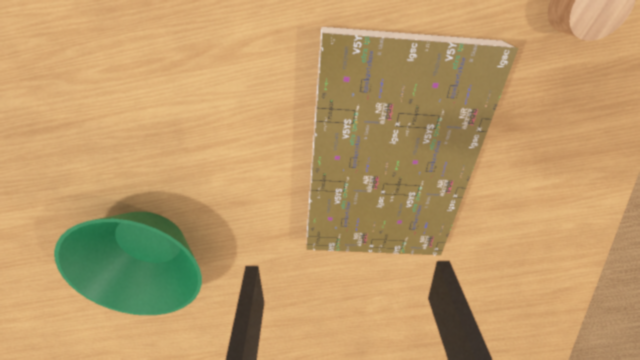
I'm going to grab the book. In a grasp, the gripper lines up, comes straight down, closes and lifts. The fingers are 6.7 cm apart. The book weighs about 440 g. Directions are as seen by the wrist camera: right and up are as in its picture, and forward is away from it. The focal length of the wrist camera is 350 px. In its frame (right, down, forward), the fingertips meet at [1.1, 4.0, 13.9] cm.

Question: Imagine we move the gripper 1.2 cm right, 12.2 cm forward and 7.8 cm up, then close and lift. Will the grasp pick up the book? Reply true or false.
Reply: false
